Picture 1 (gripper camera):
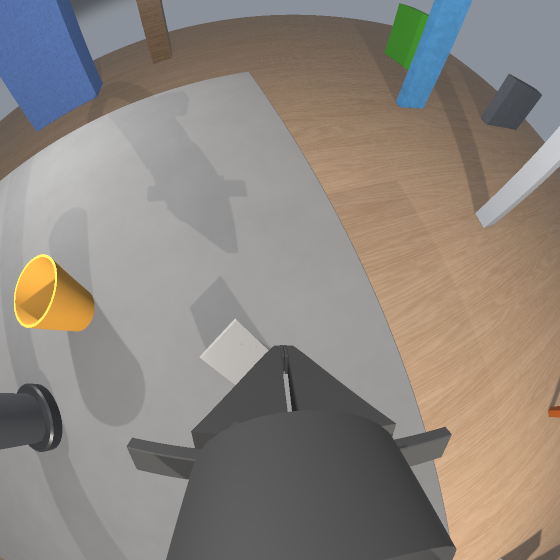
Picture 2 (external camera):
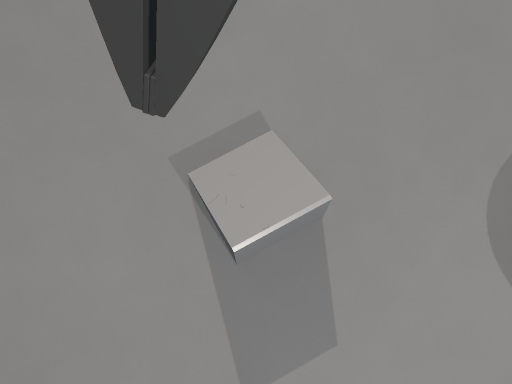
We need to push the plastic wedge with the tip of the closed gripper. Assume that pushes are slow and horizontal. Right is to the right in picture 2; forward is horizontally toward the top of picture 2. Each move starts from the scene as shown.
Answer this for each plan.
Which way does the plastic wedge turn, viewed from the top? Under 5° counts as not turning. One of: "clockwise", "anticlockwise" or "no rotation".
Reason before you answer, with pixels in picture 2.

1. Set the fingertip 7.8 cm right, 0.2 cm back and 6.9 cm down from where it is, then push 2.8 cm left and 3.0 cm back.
Center of mass: (262, 202)
Path: (353, 168) to (290, 234)
Looking along the push, its line passes 1.9 cm left of the center of mass.
Pushing on the left turns it clockwise.
Answer: clockwise

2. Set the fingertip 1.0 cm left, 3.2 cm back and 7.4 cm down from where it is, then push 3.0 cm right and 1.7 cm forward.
Center of mass: (262, 202)
Path: (156, 235) to (224, 198)
Looking along the push, its line passes 1.0 cm left of the center of mass.
Pushing on the left turns it clockwise.
Answer: clockwise

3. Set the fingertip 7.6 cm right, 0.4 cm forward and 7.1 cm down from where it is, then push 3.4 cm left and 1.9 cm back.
Center of mass: (262, 202)
Path: (349, 155) to (274, 195)
The line of the push goes through the center of mass.
That leaves almost no lever to turn it.
Answer: no rotation
